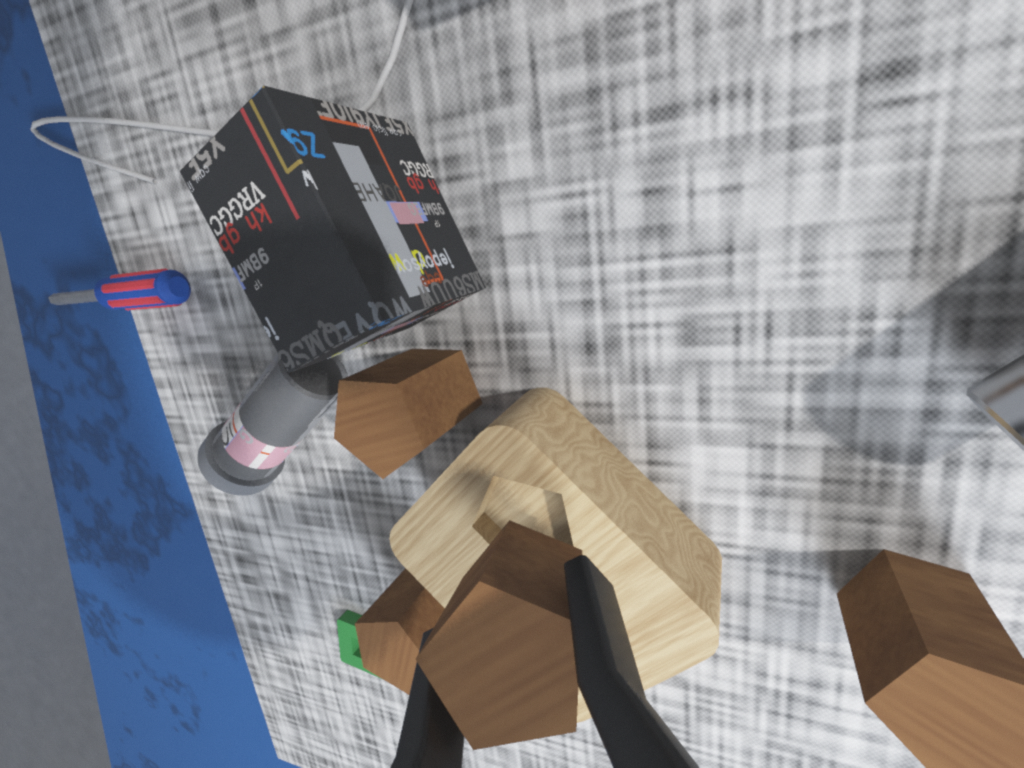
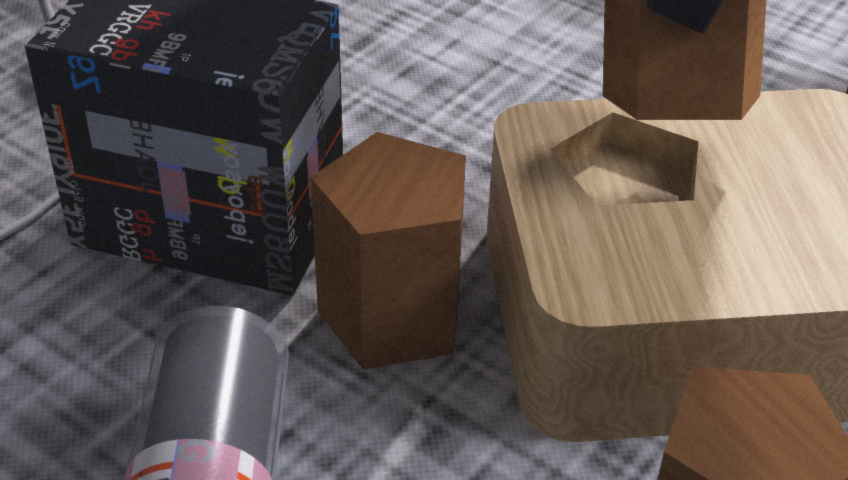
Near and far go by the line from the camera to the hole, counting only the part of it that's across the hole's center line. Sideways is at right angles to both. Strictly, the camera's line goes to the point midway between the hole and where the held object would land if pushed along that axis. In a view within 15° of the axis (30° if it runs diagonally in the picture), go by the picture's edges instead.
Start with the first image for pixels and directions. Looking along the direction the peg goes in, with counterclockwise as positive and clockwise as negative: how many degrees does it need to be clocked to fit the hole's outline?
12°
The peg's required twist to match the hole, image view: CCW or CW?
CCW
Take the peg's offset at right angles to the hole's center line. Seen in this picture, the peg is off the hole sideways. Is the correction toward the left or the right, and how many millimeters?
Toward the left, 9.2 mm
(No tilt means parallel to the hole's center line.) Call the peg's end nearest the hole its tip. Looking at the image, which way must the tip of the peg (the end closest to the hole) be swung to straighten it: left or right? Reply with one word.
right
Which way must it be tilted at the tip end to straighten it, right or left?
right
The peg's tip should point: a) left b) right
b
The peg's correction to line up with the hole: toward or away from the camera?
Toward
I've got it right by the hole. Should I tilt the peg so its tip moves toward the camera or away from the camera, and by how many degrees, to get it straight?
Tip toward the camera, 21°
